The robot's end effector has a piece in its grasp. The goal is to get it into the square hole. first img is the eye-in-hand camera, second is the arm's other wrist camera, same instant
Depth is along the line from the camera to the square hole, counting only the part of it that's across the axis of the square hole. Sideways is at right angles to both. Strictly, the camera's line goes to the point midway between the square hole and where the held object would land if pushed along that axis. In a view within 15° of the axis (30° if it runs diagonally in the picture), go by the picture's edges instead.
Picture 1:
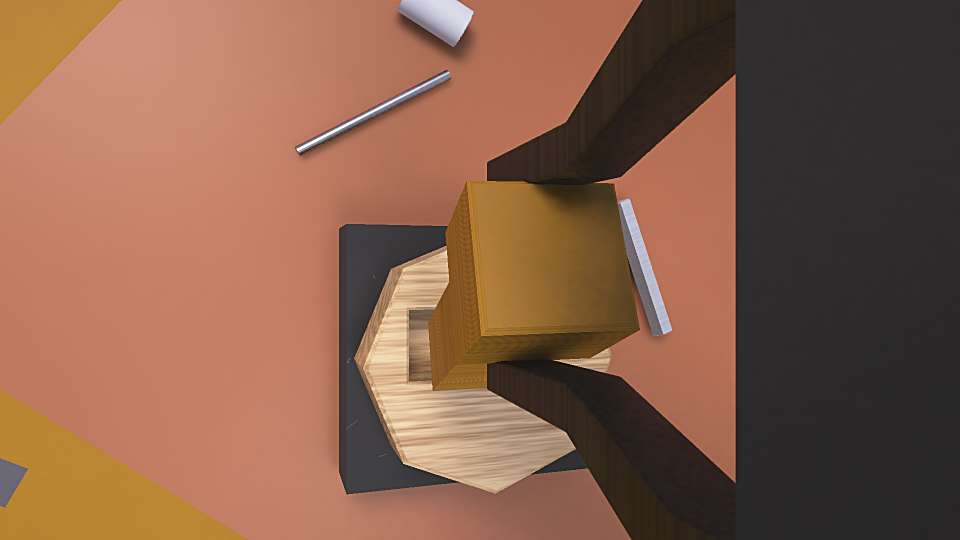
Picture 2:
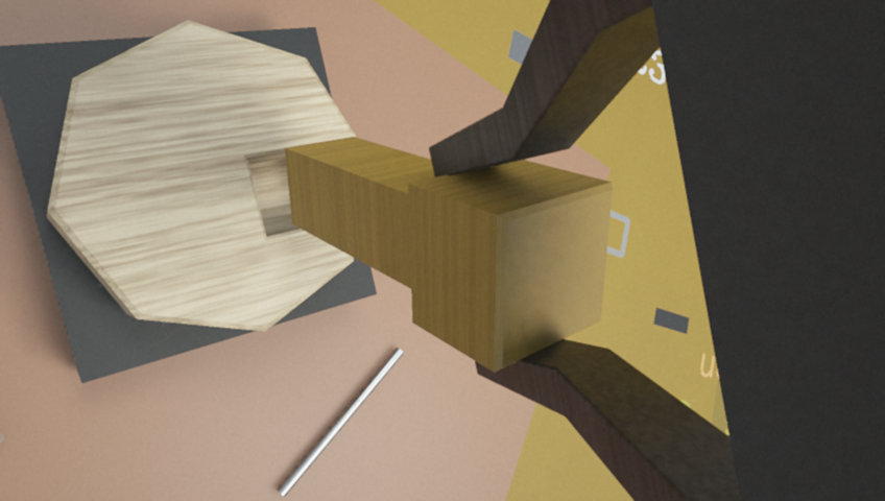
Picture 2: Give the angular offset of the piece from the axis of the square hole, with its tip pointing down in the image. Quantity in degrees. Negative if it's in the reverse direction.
-20
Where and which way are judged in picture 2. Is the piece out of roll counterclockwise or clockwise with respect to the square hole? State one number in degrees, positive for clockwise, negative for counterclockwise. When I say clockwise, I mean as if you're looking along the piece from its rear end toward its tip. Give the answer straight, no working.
0
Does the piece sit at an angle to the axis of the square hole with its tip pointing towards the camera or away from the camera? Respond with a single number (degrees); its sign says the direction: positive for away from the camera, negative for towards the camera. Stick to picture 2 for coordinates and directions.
-3
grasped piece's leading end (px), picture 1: [464, 354]
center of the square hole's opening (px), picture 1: [444, 344]
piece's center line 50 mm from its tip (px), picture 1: [507, 305]
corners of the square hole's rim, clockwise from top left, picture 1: [409, 310], [477, 308], [477, 378], [409, 382]
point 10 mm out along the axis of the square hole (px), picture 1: [452, 348]
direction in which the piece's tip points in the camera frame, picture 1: [-0.21, 0.34, 0.92]
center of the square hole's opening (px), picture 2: [295, 189]
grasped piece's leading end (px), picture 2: [323, 179]
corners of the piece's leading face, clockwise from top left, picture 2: [284, 147], [353, 136], [358, 208], [292, 224]
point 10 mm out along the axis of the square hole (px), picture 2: [307, 186]
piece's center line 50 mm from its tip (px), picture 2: [441, 228]
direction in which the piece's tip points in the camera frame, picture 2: [-0.63, -0.28, 0.72]
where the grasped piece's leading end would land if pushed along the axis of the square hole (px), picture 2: [295, 188]
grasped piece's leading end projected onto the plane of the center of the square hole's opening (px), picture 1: [444, 345]
